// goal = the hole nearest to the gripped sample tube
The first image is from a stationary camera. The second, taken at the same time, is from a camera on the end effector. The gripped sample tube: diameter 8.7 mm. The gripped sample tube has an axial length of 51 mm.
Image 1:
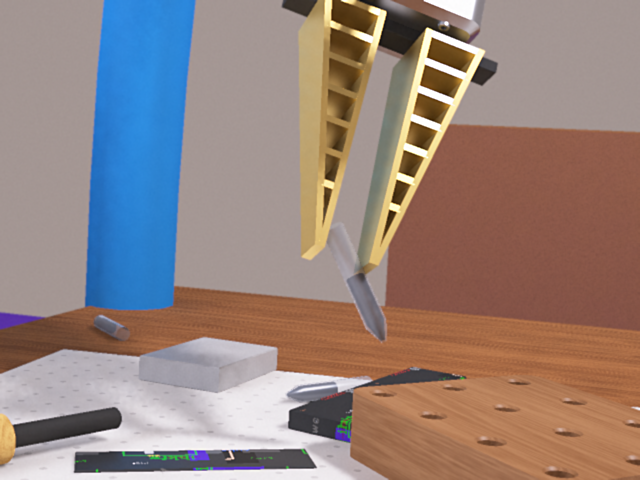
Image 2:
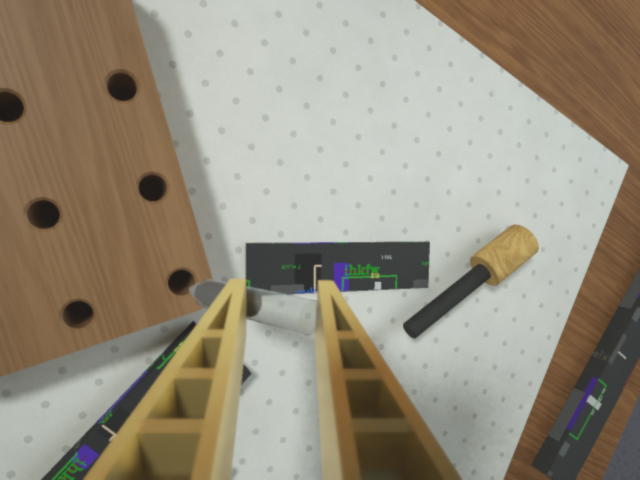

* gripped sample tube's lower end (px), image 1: [383, 341]
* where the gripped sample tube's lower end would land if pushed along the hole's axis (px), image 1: [380, 394]
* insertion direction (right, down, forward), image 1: [-0.05, 0.99, 0.09]
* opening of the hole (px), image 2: [181, 283]
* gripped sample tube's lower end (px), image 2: [191, 289]
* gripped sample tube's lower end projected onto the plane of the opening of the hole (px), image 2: [185, 279]
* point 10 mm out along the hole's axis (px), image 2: [184, 287]
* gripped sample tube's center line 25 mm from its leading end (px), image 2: [243, 301]
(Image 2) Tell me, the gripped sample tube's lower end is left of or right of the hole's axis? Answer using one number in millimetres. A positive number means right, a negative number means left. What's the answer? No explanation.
+1.2
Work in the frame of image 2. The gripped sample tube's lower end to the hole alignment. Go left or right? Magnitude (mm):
1.2 mm left
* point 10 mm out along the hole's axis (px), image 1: [384, 368]
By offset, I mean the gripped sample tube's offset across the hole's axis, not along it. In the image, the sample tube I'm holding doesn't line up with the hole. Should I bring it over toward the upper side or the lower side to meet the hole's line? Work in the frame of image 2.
lower
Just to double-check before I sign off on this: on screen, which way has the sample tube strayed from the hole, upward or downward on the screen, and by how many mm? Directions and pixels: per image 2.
Upward, 1.1 mm
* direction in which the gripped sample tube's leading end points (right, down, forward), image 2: [-0.75, -0.07, 0.66]
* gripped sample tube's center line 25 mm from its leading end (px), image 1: [358, 285]
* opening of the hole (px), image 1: [383, 393]
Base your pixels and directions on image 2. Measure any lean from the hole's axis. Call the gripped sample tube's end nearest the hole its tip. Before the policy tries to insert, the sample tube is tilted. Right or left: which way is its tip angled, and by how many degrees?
Left, 28 degrees
